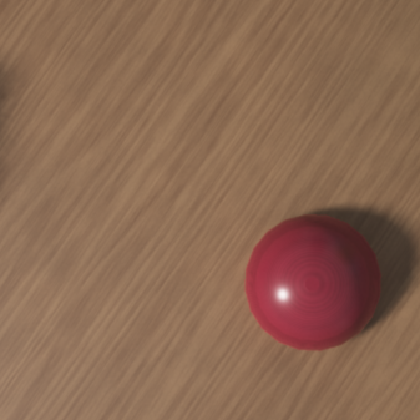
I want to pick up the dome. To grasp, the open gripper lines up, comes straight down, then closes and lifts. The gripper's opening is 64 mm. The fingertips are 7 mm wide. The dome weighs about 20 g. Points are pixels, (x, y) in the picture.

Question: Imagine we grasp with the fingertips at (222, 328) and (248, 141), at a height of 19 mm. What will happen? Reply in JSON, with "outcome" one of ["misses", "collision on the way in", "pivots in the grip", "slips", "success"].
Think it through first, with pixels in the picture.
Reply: Way in: clear.
Between the pads: nothing. They close 9 mm to the side of it.
Answer: {"outcome": "misses"}
